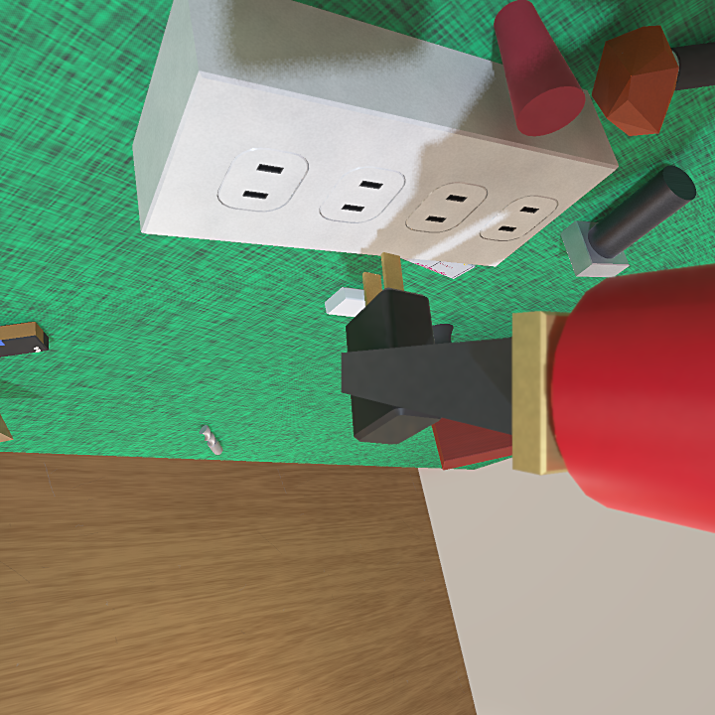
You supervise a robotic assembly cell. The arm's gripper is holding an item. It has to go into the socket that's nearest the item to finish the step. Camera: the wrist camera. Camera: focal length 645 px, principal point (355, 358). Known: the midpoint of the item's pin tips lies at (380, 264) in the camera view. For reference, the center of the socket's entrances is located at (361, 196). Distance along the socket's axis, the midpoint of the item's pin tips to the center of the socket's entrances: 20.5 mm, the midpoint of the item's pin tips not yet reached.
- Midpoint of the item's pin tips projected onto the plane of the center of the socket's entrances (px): (367, 212)
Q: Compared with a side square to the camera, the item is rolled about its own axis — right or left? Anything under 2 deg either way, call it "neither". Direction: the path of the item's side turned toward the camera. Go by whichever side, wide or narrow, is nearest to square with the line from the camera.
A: Right
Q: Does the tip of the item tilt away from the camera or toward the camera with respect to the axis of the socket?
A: Away
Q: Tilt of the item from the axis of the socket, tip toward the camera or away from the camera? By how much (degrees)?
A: 5 deg away
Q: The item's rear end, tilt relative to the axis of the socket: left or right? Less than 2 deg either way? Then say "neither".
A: Left
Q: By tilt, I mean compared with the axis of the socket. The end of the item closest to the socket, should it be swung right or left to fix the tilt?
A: It should be swung left.
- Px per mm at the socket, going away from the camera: 1.7
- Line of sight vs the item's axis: 58 deg
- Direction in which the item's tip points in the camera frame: [-0.07, -0.91, 0.41]
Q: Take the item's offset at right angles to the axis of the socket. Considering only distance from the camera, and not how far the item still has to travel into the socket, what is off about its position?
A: It is too far from the camera
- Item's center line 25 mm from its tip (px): (387, 331)
